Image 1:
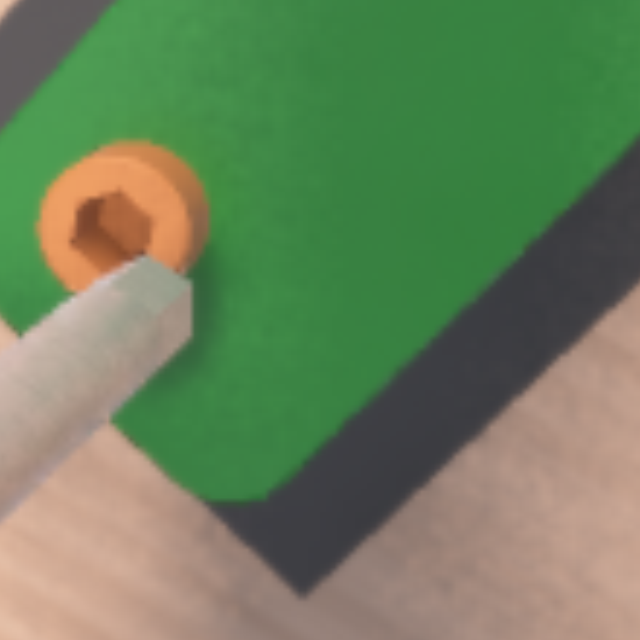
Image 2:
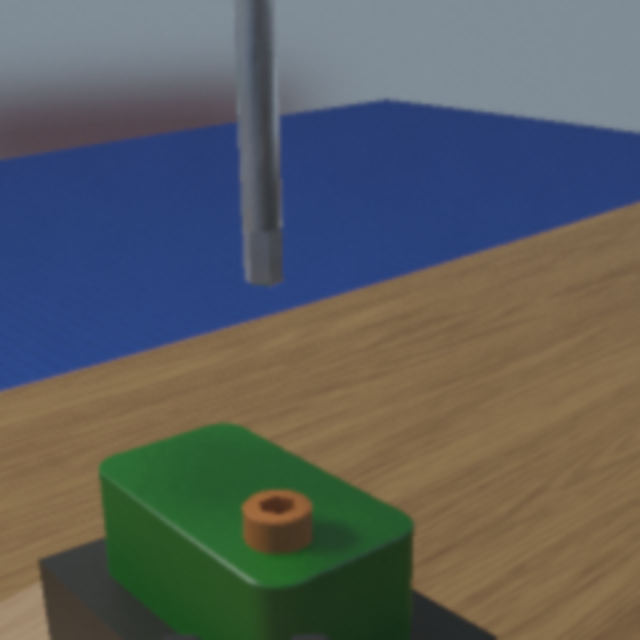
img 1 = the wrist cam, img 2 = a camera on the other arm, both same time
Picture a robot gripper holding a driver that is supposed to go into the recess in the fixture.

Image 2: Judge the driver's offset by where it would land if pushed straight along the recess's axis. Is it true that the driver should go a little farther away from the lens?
No
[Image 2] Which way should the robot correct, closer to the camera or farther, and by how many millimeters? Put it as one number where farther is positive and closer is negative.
-13 mm
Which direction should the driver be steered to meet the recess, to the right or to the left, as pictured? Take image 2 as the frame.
It should be steered to the right.
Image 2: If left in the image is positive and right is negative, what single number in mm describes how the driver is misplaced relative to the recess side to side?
+1 mm
